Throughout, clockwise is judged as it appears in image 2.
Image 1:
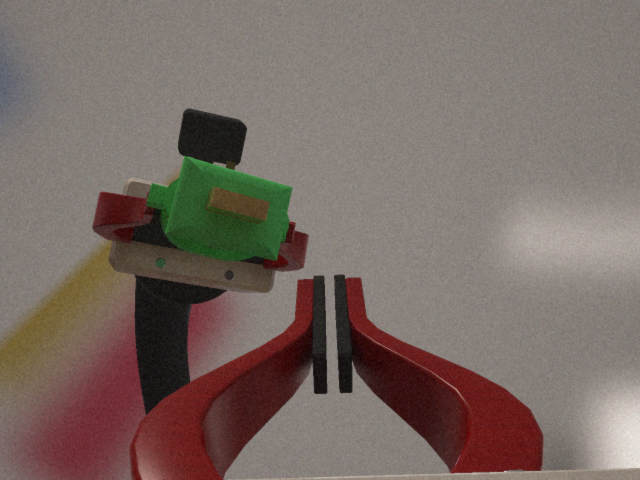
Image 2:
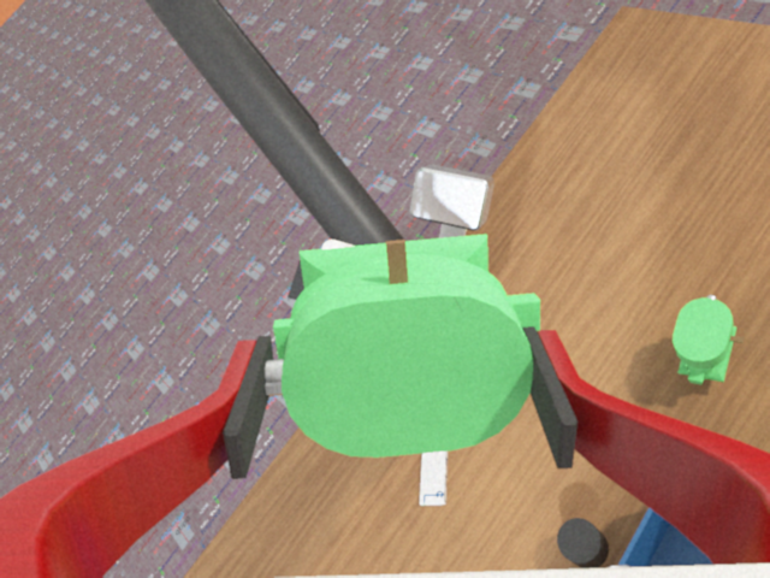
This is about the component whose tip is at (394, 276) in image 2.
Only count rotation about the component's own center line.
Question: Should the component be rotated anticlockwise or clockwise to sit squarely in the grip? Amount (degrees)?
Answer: Clockwise, 3°
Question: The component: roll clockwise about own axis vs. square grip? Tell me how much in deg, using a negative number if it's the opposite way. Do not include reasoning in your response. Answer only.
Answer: -3
